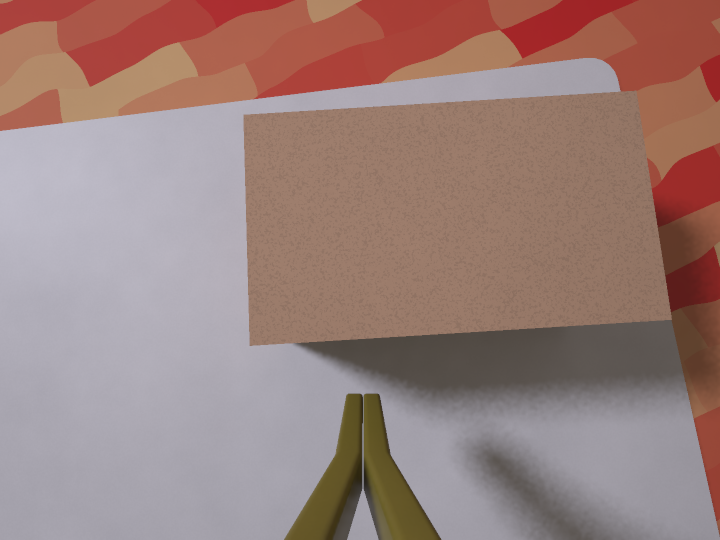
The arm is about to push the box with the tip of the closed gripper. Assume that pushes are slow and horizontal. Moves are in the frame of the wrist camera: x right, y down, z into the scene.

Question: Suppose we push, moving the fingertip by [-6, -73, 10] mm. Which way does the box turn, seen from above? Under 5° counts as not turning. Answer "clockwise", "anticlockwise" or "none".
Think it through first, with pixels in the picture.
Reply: The push goes from [363, 411] to [347, 200].
In the picture, it goes mostly up.
The center of mass is at [433, 236]. Projected to the push's height, it's at [442, 224].
The push's line passes left of the center of mass.
Pushing up, left of the center of mass, turns it clockwise.
Answer: clockwise
